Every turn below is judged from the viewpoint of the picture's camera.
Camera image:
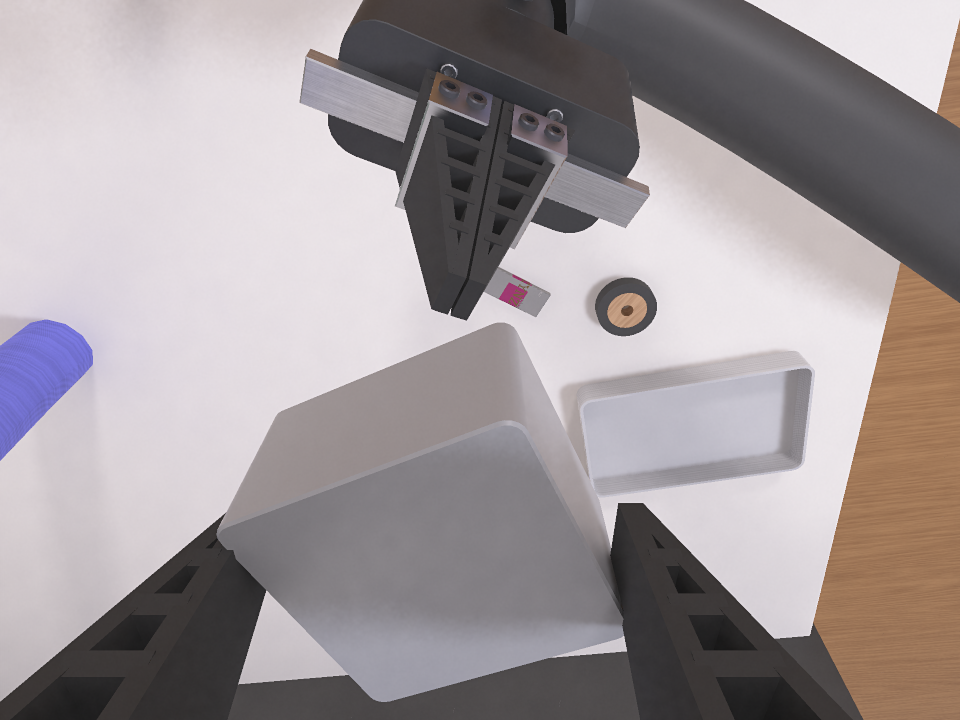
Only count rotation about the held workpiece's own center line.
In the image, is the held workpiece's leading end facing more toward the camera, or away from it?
away
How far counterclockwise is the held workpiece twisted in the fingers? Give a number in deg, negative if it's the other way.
25
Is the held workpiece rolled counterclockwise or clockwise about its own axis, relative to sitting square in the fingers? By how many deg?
25° counterclockwise
